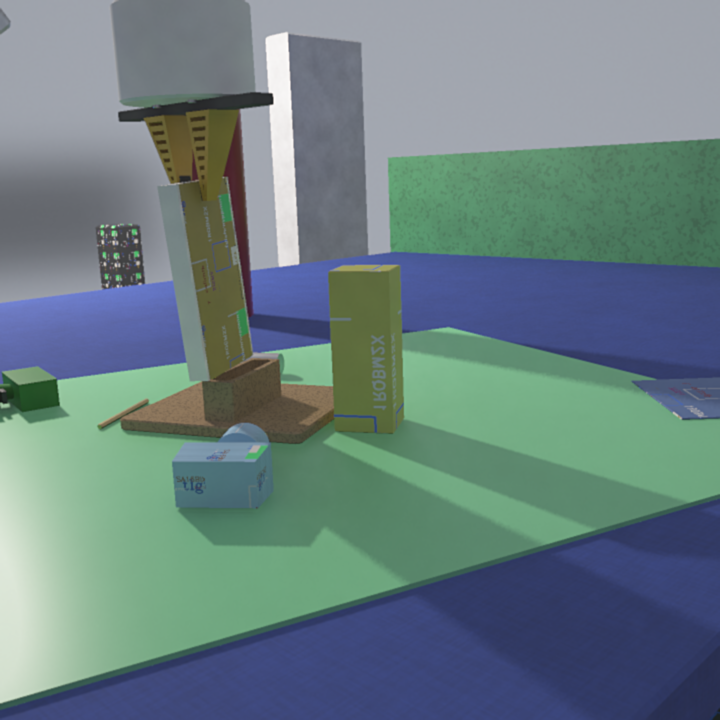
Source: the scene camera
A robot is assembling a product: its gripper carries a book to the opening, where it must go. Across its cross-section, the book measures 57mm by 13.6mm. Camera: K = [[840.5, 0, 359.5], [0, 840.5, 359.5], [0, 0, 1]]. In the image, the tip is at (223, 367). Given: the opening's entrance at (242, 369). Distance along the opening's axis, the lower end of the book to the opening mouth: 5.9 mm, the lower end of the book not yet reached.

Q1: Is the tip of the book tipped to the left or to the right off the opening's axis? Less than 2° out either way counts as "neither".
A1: right

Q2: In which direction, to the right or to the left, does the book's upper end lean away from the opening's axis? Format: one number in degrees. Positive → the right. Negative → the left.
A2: -5

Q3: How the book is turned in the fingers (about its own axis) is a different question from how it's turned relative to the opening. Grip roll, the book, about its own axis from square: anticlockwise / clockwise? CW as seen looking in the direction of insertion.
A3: anticlockwise

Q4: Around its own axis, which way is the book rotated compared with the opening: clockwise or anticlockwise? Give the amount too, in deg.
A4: 0°

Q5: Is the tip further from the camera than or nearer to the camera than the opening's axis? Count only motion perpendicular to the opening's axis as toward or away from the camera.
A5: nearer

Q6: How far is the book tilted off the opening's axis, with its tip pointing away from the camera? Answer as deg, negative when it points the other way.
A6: 1

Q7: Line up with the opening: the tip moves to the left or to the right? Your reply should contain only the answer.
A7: right
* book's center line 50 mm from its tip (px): (210, 283)
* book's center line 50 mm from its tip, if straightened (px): (217, 282)
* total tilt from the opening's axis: 5°
